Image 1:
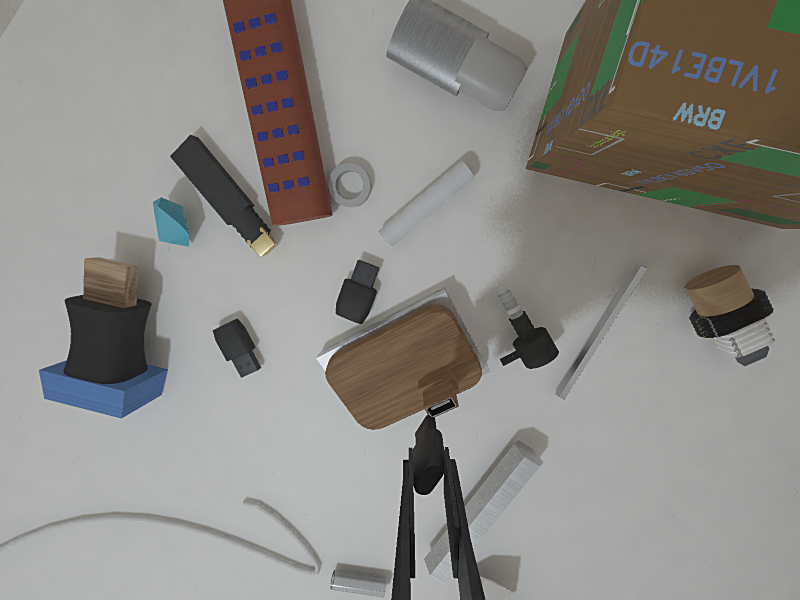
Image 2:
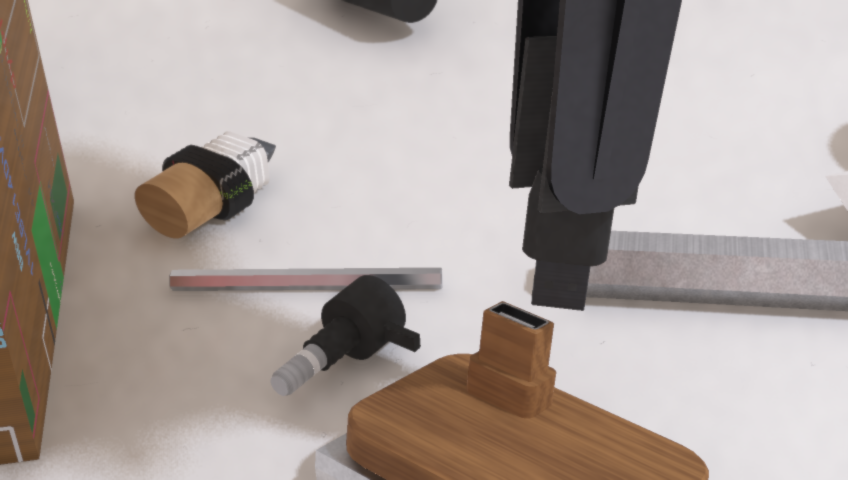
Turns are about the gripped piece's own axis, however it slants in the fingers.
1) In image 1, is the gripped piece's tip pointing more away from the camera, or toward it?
Away
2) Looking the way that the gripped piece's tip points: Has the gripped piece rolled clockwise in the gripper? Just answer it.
Yes
